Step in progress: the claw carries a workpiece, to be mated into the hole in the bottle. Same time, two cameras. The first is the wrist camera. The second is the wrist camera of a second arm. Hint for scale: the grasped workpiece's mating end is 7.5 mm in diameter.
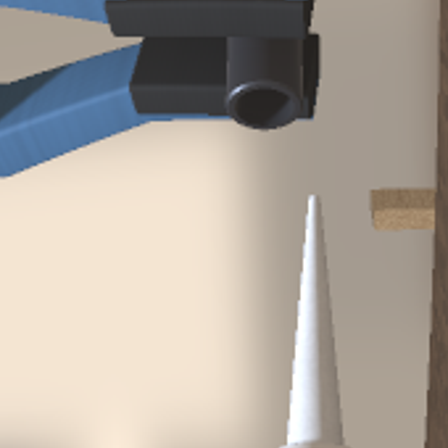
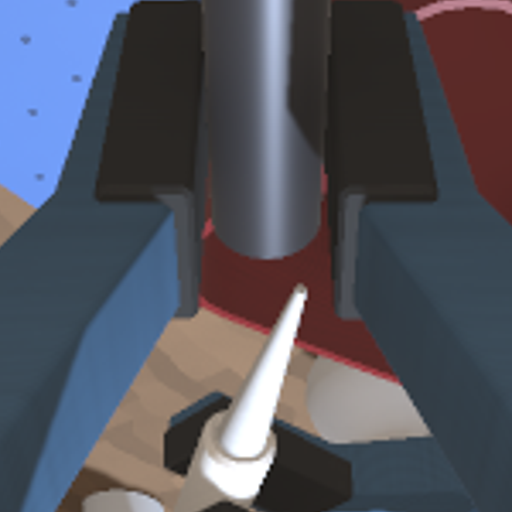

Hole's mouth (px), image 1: (264,107)
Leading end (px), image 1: (314,197)
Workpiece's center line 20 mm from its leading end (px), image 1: (315,336)
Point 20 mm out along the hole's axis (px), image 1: (264,211)
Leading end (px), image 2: (301,289)
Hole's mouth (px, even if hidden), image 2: (266,219)
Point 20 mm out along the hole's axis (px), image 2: (266,330)
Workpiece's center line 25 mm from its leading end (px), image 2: (256,399)
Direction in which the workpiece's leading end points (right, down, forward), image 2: [0.23, -0.75, -0.62]
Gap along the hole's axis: 21 mm
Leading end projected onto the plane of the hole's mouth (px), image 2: (305,172)
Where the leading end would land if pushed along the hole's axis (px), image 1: (311,86)

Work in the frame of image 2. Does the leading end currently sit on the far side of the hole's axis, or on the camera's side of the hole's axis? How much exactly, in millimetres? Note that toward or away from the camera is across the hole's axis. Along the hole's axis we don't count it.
7 mm to the far side

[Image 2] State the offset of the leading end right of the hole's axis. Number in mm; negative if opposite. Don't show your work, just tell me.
4

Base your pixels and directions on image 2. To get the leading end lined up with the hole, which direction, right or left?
Left

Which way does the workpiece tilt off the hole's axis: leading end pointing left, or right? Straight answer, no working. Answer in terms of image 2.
Right

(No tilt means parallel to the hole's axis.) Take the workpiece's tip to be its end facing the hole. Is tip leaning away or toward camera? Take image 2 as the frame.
away
